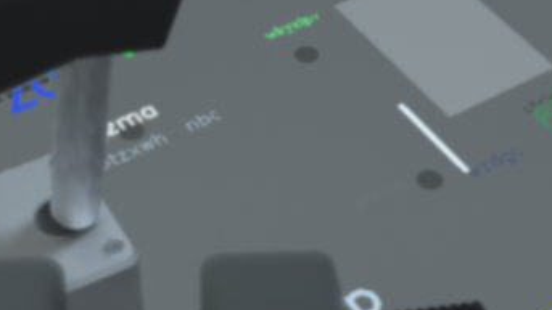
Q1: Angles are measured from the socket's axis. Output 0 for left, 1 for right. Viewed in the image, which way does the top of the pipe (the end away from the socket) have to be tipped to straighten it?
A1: 0
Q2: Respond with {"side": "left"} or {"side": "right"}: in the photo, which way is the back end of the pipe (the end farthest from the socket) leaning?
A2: {"side": "right"}
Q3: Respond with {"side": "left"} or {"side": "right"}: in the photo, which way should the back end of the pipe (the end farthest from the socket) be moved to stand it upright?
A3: {"side": "left"}
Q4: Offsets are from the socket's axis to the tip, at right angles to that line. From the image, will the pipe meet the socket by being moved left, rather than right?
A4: Yes
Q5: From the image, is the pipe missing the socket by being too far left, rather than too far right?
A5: No
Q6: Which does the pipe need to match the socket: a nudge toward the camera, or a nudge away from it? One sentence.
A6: It needs a nudge away from the camera.
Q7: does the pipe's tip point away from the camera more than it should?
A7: yes
